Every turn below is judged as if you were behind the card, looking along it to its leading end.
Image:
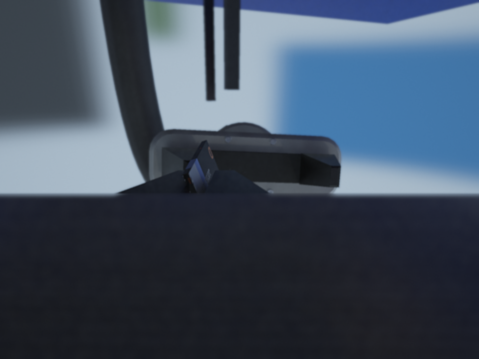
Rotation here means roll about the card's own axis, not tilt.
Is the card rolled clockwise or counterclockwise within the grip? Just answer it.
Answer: counterclockwise
